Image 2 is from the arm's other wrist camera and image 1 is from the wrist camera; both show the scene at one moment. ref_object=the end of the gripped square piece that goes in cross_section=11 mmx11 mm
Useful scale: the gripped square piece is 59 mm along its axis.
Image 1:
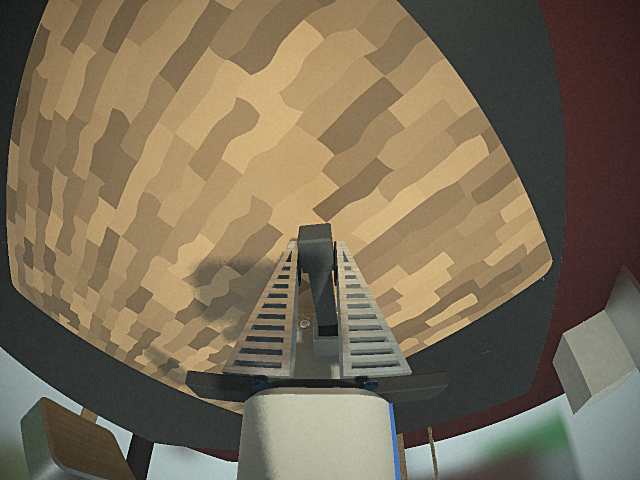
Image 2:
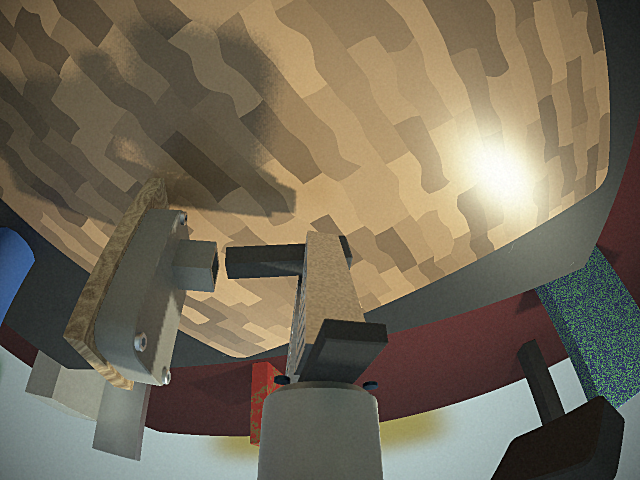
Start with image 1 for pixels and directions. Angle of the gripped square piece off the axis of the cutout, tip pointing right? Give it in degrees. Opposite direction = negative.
+4
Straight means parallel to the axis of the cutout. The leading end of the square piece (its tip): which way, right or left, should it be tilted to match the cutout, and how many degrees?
Left, 4°
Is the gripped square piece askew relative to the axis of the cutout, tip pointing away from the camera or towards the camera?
Towards
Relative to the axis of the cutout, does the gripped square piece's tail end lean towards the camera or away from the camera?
Away
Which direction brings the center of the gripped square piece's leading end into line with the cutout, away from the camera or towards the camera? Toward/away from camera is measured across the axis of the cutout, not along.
Towards
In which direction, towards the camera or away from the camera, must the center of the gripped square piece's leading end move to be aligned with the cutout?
Towards
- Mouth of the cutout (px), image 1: [327, 327]
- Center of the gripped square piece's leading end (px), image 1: [327, 318]
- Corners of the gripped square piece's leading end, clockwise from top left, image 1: [318, 312], [336, 310], [337, 324], [318, 325]
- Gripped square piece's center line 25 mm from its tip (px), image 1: [322, 286]
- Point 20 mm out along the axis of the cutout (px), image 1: [326, 306]
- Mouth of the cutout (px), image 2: [215, 267]
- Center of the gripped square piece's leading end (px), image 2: [227, 263]
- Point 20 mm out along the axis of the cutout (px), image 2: [256, 270]
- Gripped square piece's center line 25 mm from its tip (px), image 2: [278, 260]
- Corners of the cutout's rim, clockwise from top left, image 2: [216, 249], [218, 266], [214, 285], [211, 268]
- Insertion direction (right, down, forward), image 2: [-0.99, -0.07, -0.16]
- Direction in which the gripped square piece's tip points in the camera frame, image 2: [-0.98, 0.04, -0.18]
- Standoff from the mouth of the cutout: 5.3 mm
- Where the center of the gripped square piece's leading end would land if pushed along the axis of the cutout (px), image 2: [216, 262]
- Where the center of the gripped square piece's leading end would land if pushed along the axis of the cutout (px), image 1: [327, 323]
